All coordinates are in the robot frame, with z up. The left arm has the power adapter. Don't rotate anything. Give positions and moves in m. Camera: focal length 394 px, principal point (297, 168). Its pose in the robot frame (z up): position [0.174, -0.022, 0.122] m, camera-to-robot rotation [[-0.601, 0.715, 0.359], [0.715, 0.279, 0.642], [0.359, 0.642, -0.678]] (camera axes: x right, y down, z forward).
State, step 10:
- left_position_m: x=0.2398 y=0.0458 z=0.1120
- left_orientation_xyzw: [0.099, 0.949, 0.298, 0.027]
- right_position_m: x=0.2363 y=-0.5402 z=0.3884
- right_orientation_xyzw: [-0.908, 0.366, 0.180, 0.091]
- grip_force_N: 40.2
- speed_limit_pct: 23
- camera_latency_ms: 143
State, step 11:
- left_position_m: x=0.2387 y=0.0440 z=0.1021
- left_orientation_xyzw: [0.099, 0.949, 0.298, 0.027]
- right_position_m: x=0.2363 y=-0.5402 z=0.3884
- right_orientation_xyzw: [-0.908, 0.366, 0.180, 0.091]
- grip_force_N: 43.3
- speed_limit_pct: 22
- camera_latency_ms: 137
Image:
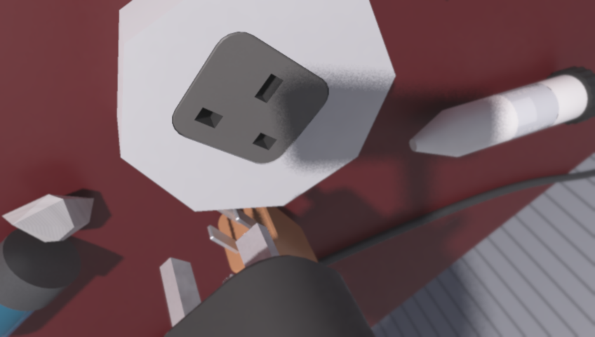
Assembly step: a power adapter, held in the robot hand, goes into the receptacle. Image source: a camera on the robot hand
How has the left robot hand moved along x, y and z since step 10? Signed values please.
x=-0.0011 y=-0.0018 z=-0.0099
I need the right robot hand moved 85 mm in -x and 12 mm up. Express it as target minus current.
x=-0.0850 y=0.0000 z=0.0120
